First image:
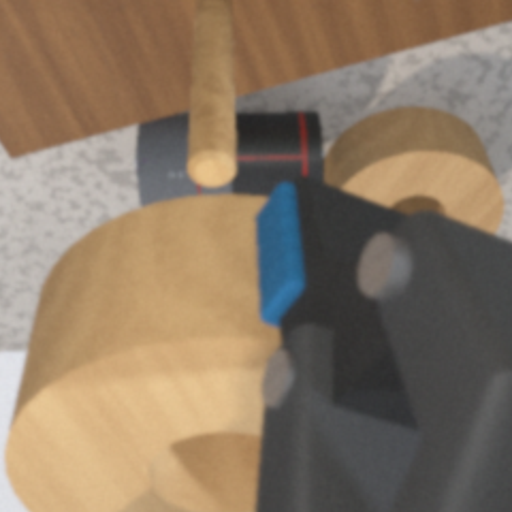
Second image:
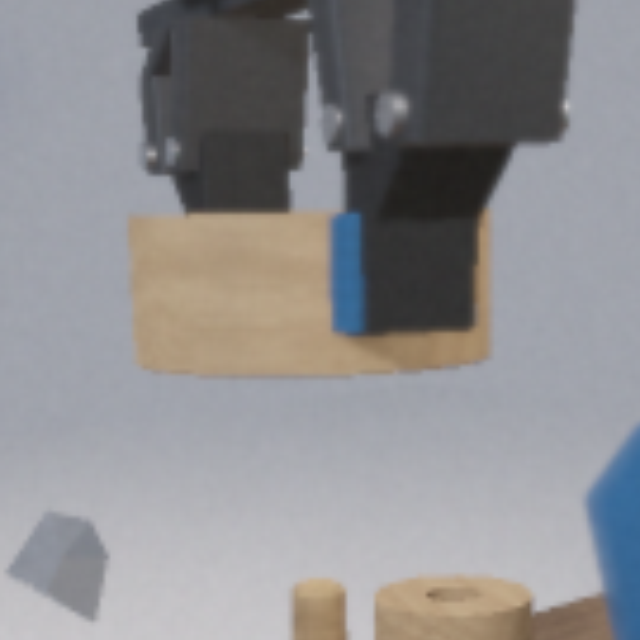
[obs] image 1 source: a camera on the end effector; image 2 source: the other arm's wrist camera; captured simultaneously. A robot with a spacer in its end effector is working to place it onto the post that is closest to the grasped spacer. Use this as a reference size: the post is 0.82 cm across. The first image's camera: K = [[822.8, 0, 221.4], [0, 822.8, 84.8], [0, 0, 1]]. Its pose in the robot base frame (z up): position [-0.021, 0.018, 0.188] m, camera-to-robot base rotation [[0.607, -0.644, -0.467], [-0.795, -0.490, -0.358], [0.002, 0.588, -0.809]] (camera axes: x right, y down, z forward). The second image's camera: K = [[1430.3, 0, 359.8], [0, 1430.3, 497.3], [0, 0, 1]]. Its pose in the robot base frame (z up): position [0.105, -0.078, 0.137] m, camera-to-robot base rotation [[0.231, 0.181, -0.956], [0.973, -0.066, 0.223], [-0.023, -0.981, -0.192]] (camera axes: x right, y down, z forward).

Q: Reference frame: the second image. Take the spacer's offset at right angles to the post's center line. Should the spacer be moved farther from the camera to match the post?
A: Yes
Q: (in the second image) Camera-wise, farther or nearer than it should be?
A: Nearer
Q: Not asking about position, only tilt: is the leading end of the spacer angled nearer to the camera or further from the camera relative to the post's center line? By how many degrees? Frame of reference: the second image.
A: 0°
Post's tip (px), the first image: (211, 173)
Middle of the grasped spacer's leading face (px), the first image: (225, 329)
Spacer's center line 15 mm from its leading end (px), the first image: (225, 434)
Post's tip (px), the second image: (318, 583)
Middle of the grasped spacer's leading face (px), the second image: (314, 358)
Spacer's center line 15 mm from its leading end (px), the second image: (311, 250)
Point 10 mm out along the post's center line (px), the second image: (316, 516)
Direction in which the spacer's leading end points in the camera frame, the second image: [0.02, 0.98, 0.19]
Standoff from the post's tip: 33.4 mm
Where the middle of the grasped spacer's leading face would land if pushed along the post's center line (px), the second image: (321, 588)
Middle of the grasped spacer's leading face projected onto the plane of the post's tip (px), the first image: (224, 162)
